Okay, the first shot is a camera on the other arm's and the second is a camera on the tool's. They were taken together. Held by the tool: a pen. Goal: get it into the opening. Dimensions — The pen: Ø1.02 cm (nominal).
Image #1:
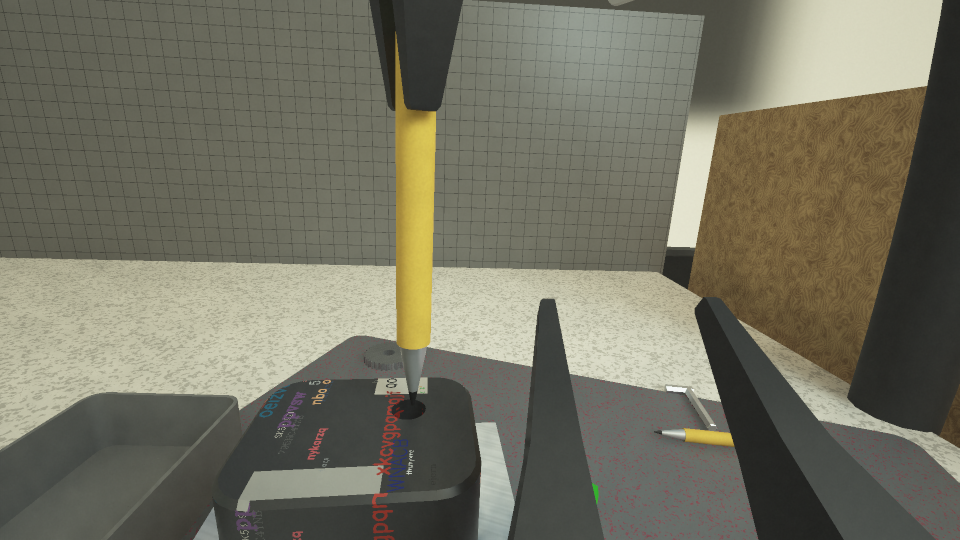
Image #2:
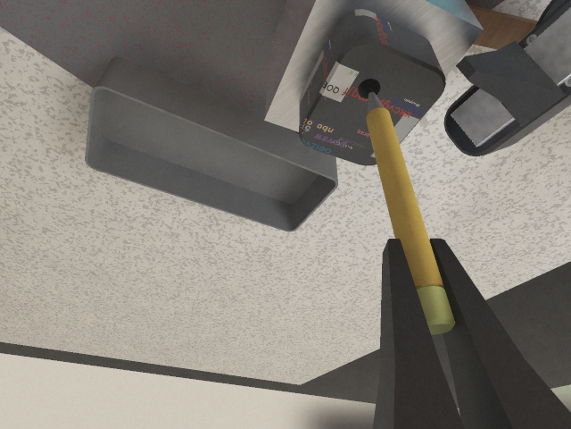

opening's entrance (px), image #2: [369, 88]
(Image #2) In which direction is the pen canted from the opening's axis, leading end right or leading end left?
left
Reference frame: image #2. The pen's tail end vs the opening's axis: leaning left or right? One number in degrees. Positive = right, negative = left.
+2
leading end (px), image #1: [412, 404]
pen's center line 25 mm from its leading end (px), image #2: [378, 120]
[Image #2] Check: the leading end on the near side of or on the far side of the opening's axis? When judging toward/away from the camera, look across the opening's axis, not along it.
near side
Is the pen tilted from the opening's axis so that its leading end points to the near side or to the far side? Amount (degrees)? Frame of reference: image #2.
near side, 1 deg
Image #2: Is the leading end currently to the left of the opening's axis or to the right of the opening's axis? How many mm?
right, 0.4 mm
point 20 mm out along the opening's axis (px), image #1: [408, 352]
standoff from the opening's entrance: 1.2 mm
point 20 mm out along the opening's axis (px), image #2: [374, 114]
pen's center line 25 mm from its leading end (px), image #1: [413, 334]
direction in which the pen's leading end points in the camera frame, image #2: [-0.02, -0.79, 0.61]
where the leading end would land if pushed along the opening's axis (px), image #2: [369, 86]
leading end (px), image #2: [369, 87]
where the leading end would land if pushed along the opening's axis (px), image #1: [412, 407]
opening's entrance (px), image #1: [408, 409]
